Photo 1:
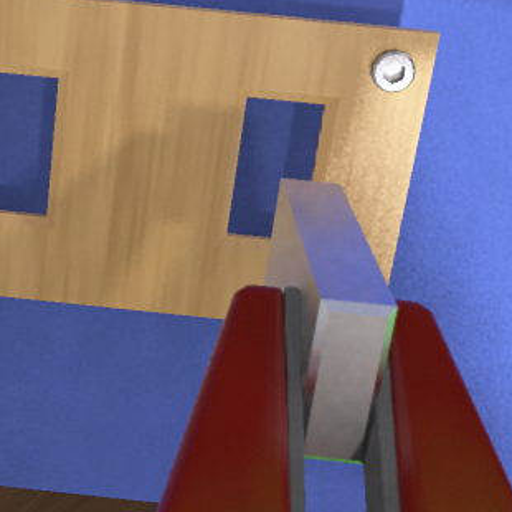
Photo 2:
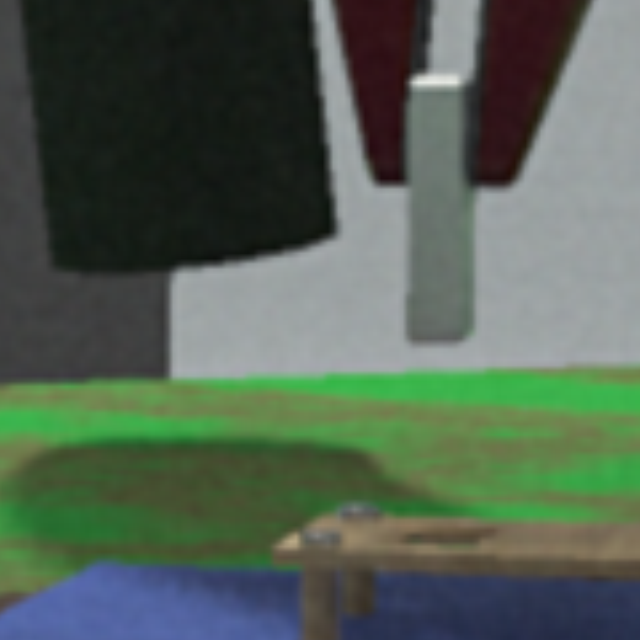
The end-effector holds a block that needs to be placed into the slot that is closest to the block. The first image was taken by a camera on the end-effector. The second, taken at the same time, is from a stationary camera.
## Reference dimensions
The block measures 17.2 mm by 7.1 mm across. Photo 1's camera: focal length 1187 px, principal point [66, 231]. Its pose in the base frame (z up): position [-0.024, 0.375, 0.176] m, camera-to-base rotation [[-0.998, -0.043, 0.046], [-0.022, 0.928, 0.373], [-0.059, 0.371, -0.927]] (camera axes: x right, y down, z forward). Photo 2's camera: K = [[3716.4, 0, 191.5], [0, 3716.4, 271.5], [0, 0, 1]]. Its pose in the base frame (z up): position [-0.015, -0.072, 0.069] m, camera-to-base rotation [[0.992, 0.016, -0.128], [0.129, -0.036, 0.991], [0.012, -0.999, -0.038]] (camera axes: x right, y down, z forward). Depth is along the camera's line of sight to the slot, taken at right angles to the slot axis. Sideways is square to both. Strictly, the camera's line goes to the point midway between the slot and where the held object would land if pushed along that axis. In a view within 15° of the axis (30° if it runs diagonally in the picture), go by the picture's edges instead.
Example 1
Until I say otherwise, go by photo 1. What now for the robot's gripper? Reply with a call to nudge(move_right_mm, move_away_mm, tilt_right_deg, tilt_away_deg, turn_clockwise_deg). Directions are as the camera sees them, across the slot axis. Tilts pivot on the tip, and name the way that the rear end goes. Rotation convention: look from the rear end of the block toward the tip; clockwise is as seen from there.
nudge(0.0, 0.0, 0, 0, 0)
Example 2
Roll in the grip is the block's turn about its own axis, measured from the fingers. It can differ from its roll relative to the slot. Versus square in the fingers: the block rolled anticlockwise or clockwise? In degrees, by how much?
0 degrees
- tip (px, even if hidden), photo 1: [298, 244]
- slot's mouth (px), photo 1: [275, 174]
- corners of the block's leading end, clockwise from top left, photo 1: [286, 182], [331, 187], [310, 304], [266, 299]
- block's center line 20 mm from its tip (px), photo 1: [321, 316]
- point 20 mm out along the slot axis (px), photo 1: [292, 225]
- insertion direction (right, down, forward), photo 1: [0.06, -0.37, 0.93]
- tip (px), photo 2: [440, 341]
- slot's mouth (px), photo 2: [437, 535]
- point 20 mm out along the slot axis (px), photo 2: [439, 388]
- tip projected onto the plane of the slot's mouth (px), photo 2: [437, 535]
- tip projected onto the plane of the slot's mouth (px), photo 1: [275, 174]
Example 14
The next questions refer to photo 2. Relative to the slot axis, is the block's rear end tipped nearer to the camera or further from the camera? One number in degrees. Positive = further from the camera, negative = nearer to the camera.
0
